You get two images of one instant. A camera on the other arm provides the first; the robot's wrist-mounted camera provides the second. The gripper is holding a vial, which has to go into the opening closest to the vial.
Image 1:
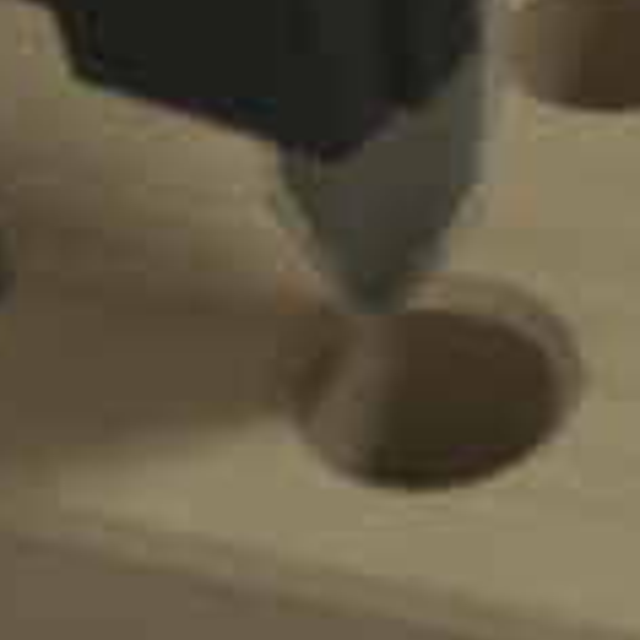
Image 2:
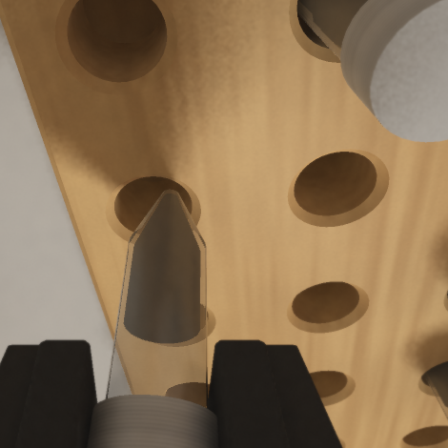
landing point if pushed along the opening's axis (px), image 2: (170, 192)
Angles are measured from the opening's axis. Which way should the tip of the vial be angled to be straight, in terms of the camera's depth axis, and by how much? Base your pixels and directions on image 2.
Away from the camera, 9°
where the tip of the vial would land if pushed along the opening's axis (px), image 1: (374, 317)
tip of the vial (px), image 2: (170, 195)
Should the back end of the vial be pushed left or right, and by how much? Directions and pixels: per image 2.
Right, 5°
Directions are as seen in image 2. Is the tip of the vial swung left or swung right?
It's swung right.
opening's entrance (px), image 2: (153, 213)
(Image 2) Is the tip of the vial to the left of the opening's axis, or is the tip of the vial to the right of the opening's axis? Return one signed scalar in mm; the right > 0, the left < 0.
+3.6
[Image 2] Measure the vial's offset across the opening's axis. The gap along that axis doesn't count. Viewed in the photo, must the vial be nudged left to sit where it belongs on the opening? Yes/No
Yes
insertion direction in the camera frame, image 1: [0.02, 0.72, 0.69]
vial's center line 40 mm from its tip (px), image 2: (154, 427)
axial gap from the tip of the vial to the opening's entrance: 1.0 mm
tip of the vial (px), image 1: (373, 305)
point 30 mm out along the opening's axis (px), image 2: (153, 349)
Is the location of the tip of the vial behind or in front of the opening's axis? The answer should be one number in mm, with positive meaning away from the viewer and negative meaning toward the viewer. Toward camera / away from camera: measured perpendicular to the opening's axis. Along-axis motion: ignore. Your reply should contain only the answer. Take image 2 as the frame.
-5.3
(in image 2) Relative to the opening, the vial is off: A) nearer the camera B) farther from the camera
A
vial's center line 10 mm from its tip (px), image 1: (377, 196)
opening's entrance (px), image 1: (423, 377)
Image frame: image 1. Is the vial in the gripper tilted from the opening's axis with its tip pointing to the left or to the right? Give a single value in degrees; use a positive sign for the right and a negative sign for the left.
-5
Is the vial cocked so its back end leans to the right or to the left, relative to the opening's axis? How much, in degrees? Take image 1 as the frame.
right, 5°
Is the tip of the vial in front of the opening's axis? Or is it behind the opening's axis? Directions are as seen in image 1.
behind
